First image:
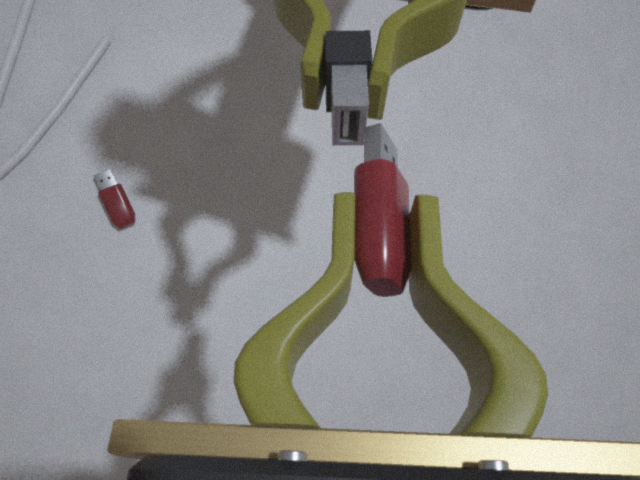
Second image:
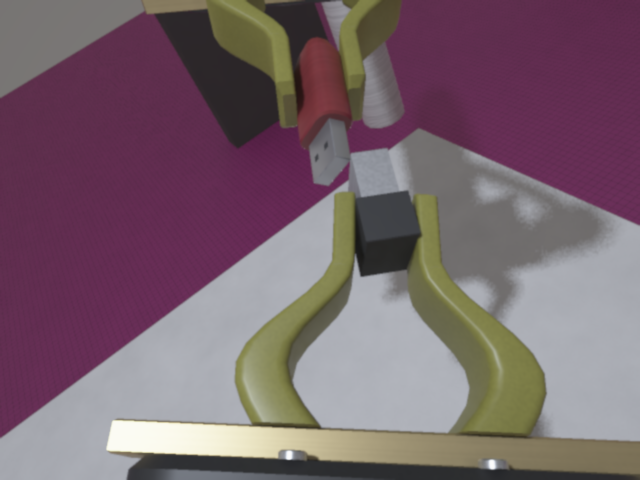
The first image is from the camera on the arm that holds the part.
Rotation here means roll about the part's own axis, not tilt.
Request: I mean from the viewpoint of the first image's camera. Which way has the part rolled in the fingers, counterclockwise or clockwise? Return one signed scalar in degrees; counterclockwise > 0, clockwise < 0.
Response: +27
